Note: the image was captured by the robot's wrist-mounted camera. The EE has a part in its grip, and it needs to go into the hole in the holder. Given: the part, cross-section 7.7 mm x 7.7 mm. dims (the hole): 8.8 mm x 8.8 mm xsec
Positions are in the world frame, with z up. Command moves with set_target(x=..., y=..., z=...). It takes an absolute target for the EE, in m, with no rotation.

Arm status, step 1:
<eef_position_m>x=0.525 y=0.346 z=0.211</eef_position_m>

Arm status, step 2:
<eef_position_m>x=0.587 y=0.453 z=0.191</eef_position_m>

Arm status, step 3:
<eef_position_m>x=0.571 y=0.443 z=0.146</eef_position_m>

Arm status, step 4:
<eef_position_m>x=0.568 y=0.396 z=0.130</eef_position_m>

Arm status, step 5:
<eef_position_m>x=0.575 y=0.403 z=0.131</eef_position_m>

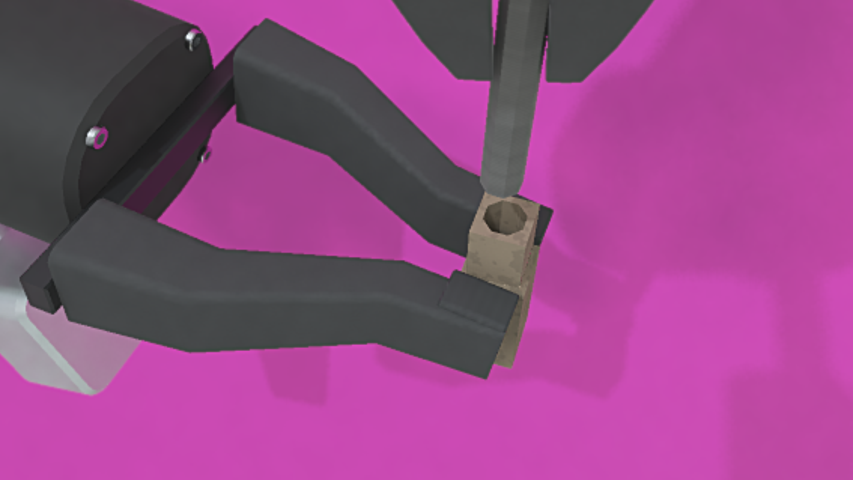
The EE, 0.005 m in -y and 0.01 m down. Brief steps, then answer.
Now at x=0.575 y=0.403 z=0.131
Move by x=0.000 y=-0.005 z=-0.010
x: 0.575 + 0.000 = 0.575
y: 0.403 - 0.005 = 0.398
z: 0.131 - 0.010 = 0.121
=> set_target(x=0.575, y=0.398, z=0.121)
